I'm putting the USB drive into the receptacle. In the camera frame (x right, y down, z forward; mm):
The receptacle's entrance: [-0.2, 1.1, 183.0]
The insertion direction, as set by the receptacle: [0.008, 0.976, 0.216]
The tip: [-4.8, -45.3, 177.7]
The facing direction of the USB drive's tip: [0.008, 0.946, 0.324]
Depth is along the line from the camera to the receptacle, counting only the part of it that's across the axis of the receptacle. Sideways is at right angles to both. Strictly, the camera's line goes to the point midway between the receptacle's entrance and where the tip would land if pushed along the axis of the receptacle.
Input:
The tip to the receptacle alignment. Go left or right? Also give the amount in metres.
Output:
0.004 m right
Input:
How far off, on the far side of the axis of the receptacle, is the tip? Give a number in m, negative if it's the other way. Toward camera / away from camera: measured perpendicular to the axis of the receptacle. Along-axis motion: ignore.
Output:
0.005
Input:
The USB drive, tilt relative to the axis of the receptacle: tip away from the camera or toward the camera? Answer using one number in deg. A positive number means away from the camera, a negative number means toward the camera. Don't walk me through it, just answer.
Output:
6
